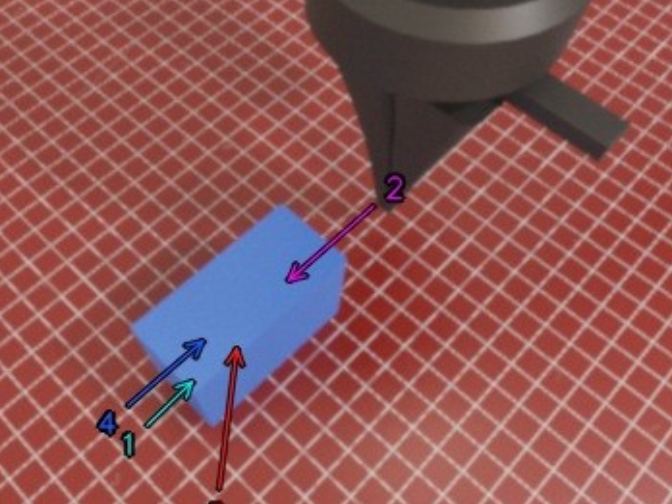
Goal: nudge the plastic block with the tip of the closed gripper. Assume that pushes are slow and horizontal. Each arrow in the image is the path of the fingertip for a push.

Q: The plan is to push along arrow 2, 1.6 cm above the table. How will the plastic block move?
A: It slides along with almost no turn.
